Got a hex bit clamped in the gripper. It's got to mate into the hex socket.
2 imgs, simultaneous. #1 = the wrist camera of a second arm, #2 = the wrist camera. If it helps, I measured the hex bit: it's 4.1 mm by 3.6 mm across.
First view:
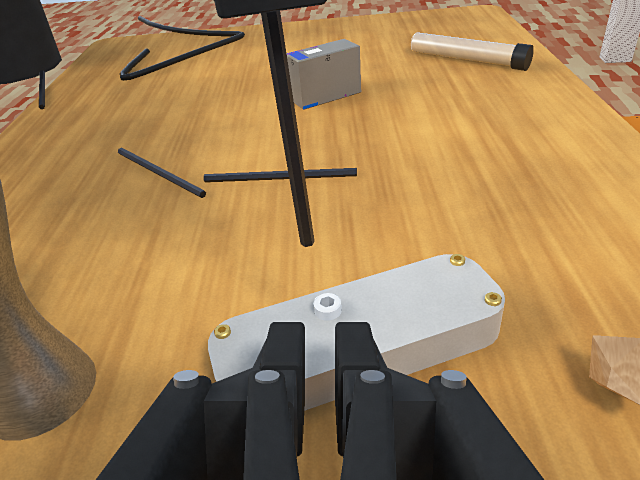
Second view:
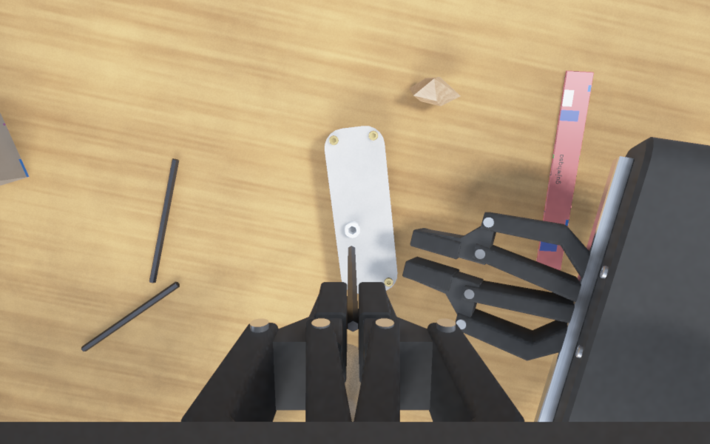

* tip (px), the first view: [307, 243]
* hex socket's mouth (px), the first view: [327, 301]
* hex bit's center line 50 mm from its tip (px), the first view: [280, 72]
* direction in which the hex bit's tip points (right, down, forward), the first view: [0.11, 0.78, 0.62]
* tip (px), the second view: [351, 249]
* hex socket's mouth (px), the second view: [352, 230]
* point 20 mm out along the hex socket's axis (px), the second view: [352, 239]
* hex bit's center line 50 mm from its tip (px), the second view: [352, 291]
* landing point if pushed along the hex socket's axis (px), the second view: [351, 237]
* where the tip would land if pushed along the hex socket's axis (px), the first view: [314, 303]
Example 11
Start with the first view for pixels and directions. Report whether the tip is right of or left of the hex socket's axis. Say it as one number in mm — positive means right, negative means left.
-3.9
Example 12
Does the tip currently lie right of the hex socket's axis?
no
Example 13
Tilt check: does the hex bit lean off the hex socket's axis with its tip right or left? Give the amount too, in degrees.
right, 1.9°
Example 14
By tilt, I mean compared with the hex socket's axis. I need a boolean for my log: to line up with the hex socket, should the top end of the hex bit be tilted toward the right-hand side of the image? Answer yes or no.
yes
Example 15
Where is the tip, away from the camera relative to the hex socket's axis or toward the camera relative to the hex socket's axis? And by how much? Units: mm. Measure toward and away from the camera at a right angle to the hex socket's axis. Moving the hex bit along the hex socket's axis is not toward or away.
toward, 0.2 mm
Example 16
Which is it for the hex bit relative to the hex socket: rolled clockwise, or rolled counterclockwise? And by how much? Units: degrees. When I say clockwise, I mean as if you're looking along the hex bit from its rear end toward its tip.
clockwise, 6.7°
